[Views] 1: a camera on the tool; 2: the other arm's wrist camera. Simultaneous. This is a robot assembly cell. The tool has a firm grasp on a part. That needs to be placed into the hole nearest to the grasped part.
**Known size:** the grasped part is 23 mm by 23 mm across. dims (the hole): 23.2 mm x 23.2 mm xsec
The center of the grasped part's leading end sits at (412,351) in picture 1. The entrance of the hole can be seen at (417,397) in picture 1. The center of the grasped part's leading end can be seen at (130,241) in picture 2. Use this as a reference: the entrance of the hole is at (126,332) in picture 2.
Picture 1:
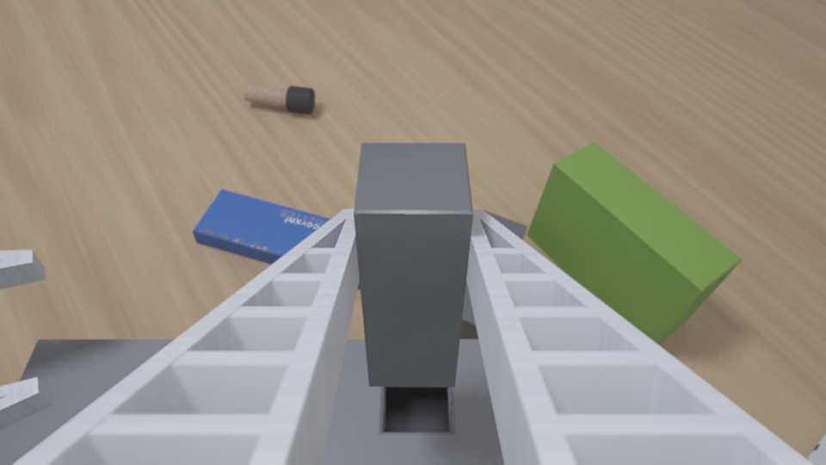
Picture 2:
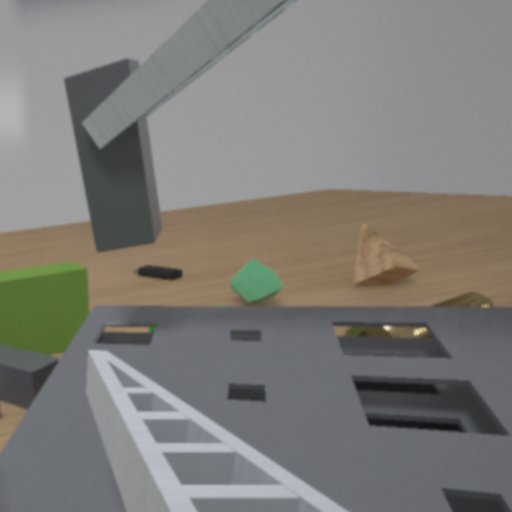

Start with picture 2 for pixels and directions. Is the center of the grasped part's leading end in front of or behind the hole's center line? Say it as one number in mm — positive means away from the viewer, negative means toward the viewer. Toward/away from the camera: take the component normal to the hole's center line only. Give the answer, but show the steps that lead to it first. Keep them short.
Picture 2: tip at (130,241), hole at (126,332)
Picture 1: tip at (412,351), hole at (417,397)
Let g be the gap along the axis, d the offset away from picture 2's camera, and s the offset to the right in picture 2
s ≈ 3.0 mm
In picture 2 it looks 37.2 mm out along the axis: 0.92 g + 0.38 d = 37.2
In picture 1 it looks -1.7 mm across the axis (right is positive): 0.98 d + 0.2 s = -1.7
Solving: g = 41.4 mm, d = -2.3 mm
Answer: -2.3

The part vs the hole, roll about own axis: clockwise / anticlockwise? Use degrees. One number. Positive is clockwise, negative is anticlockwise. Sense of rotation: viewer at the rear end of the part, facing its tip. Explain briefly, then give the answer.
Across its tip, its midline runs from (103,245) to (157,236)
Matched to the hole, that would run from (103,245) to (157,236)
So it's rolled about 0°
Answer: 0

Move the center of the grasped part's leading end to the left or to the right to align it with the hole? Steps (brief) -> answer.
Tip at (130,241), hole at (126,332)
Gap along the axis ≈ 41.2 mm
Pushed straight in, it lands at (133,334)
Its miss has a component of 7.0 px to the right
Scale that way ≈ 2.32 px/mm
Offset = 7.0 / 2.32 = 3.0 mm
Answer: Left

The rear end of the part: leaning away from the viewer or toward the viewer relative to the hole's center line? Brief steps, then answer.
If it were straight, the part would be seen about 77° from end-on
It's seen about 78° from end-on
Its rear end leans 78 - 77 = 1° away from the viewer, so its tip points toward the viewer
Answer: Away
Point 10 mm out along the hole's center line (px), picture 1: (417,385)
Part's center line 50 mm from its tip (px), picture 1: (413,222)
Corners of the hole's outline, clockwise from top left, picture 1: (384,365), (449,365), (452,431), (382,431)
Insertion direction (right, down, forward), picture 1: [0.00, 0.62, 0.79]
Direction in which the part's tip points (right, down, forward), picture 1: [-0.01, 0.72, 0.70]
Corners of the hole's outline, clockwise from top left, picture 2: (105,322), (156,323), (149,344), (94,342)
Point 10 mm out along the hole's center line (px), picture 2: (125,311)
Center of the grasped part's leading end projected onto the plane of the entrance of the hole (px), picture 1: (412,407)

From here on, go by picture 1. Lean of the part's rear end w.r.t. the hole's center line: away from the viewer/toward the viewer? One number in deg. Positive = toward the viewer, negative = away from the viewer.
-8
